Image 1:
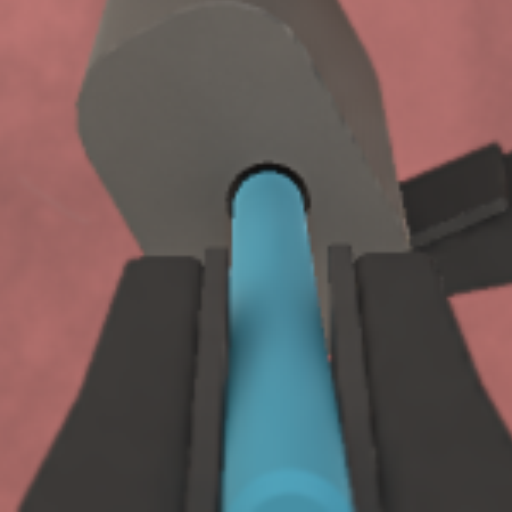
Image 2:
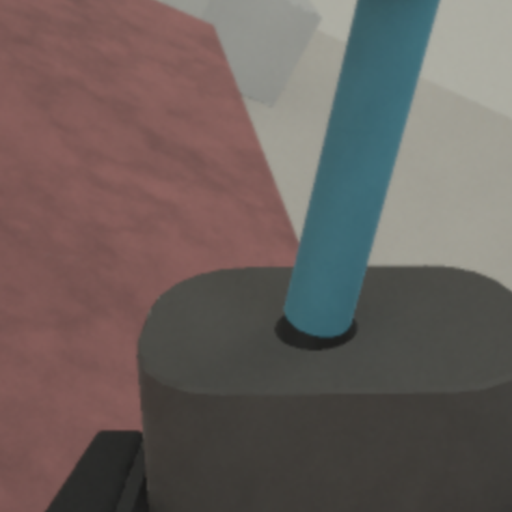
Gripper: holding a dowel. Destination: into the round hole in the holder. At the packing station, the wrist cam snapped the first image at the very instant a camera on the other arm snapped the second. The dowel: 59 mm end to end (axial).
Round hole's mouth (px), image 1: (268, 202)
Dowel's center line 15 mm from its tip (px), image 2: (355, 167)
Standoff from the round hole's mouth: 0.7 mm
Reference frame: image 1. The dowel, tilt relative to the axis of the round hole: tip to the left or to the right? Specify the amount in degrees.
0.8° left
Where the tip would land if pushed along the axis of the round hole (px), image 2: (316, 327)
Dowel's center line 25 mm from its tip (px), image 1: (274, 298)
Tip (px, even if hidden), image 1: (268, 206)
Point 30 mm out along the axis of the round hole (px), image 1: (269, 438)
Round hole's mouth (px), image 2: (316, 327)
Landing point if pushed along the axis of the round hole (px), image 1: (268, 201)
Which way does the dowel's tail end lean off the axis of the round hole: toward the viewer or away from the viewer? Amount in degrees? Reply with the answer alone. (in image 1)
14.9° toward
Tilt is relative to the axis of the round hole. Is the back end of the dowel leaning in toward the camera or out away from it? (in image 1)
toward
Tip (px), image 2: (316, 320)
